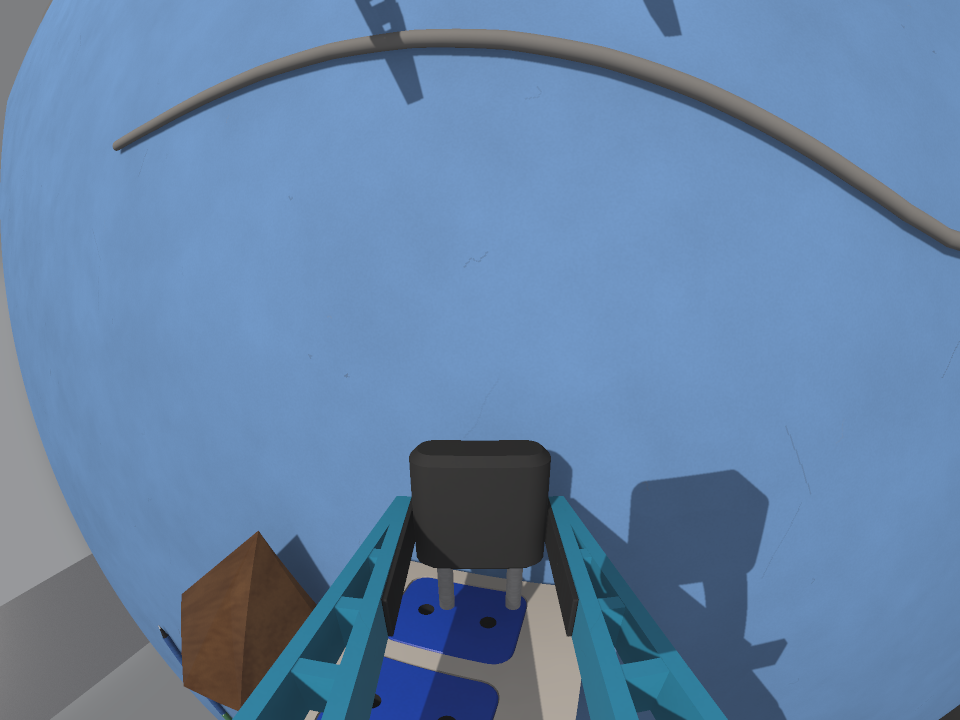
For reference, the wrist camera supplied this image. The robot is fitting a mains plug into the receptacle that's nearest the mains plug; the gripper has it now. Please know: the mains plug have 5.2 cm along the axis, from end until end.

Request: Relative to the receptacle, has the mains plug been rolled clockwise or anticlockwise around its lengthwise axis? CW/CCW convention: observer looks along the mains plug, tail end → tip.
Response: anticlockwise
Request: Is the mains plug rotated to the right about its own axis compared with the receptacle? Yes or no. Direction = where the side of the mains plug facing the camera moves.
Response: yes
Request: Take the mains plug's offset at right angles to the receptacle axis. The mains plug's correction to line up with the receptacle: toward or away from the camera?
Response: Toward
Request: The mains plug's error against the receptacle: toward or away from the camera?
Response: Away
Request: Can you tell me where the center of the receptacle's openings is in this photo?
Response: (456, 616)
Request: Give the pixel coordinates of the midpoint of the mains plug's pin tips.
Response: (480, 606)
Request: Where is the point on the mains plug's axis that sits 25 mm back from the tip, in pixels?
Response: (480, 540)
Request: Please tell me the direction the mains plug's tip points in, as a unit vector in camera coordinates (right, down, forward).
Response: [0.00, 0.98, 0.19]
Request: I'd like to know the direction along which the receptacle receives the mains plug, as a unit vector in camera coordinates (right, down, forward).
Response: [0.00, 0.98, 0.19]
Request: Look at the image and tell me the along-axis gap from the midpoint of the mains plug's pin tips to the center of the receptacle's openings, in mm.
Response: 3.2 mm
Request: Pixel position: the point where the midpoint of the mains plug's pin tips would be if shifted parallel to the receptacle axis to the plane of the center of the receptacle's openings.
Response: (480, 613)
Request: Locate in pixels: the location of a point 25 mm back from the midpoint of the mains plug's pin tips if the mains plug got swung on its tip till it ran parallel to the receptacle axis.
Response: (480, 540)
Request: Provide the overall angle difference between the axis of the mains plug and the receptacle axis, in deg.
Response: 0°
